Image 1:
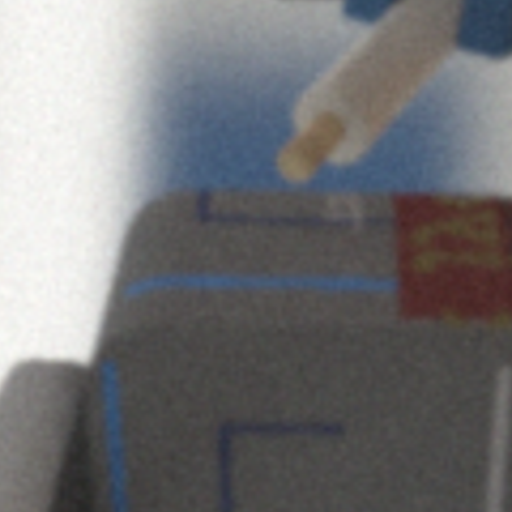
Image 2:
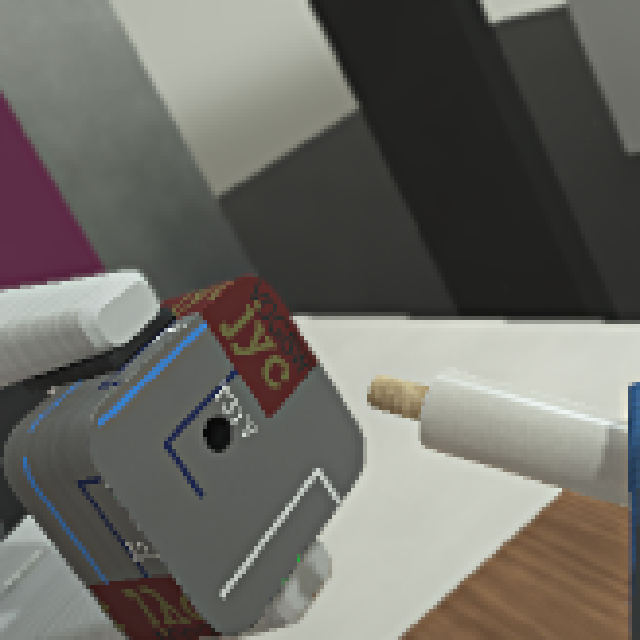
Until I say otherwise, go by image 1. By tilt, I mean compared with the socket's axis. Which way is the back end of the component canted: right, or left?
It's canted right.

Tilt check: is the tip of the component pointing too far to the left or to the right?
left

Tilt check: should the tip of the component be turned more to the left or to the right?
right

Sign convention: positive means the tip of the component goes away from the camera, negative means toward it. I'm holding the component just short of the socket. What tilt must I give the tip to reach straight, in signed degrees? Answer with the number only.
-5

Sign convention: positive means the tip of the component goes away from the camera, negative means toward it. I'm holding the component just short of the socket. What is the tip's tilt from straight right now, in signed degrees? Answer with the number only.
5

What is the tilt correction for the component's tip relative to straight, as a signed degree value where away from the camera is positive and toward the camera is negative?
-5°

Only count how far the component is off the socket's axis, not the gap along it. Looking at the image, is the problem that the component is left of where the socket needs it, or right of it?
It's left of it.

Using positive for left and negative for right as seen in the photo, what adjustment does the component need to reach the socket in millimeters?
-1 mm
